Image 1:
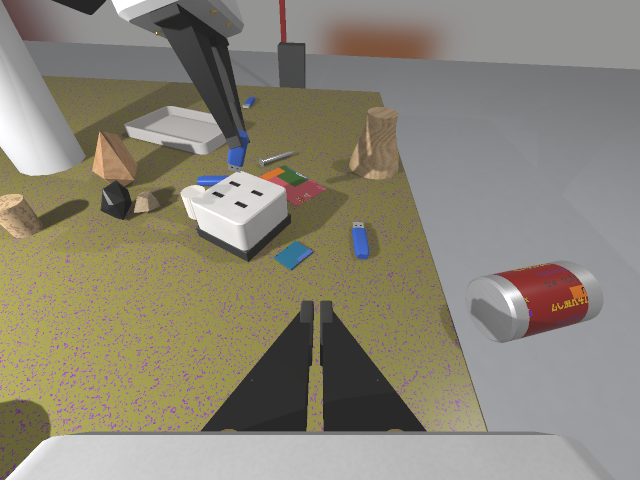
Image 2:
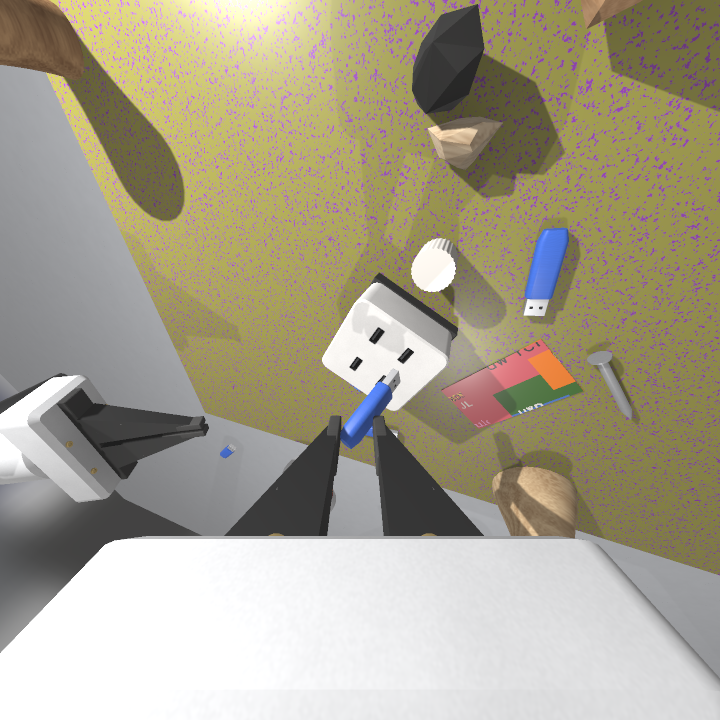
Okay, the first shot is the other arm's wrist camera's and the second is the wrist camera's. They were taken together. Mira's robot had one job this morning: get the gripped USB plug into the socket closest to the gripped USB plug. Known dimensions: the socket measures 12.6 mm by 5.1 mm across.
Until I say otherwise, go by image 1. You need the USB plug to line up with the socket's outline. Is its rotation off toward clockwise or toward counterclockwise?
It's off toward counterclockwise.
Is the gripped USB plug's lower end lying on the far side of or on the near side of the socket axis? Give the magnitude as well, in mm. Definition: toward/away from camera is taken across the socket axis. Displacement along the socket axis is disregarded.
Near side, 2.6 mm
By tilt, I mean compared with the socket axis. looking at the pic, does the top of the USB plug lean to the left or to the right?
right
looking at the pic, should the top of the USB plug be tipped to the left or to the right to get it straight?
left
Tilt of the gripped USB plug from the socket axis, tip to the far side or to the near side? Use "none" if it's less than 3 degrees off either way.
Far side
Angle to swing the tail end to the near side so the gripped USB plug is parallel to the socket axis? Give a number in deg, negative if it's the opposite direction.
-26
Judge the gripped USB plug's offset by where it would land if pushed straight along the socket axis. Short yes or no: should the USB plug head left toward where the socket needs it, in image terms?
Yes
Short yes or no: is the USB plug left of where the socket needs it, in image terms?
No
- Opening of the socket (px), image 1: [234, 183]
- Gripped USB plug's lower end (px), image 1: [234, 169]
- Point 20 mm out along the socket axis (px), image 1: [231, 166]
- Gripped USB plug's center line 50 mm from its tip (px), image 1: [240, 134]
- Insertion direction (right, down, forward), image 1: [-0.03, 0.73, 0.69]
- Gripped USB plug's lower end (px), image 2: [396, 375]
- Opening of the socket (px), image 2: [405, 356]
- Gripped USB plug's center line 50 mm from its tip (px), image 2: [346, 441]
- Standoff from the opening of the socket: 17.7 mm
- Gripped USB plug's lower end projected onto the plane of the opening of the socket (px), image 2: [402, 359]
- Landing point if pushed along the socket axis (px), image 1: [237, 184]
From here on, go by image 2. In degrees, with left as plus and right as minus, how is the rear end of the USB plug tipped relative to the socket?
+15°
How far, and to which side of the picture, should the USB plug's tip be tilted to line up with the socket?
15° to the left
